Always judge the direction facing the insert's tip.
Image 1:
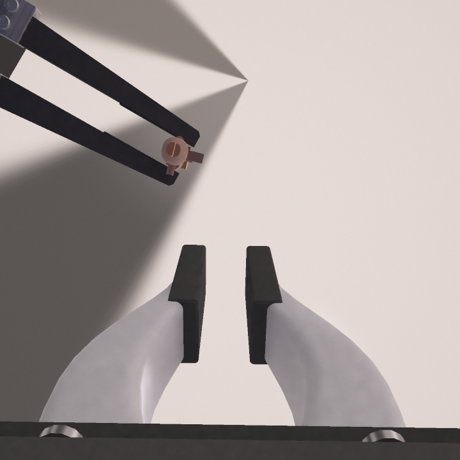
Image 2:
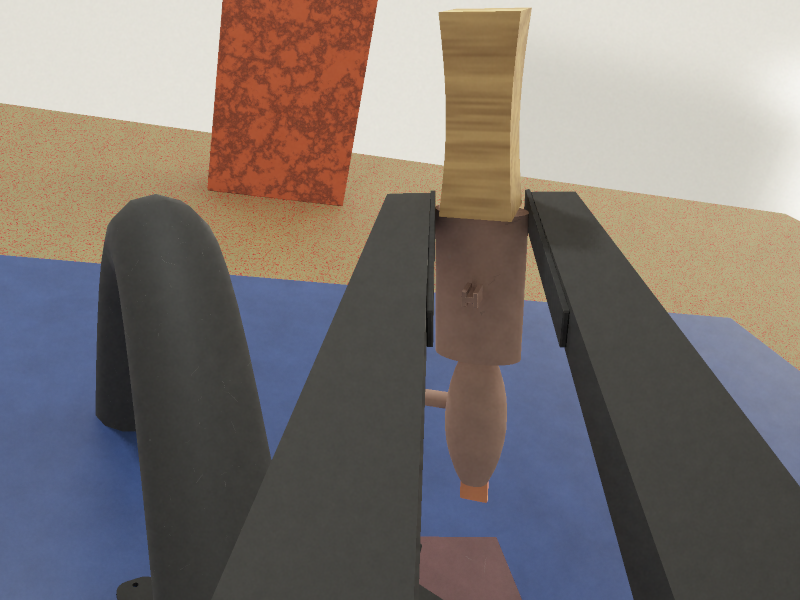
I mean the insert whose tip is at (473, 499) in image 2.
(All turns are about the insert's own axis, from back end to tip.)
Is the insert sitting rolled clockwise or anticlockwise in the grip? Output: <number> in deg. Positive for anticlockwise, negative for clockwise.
15
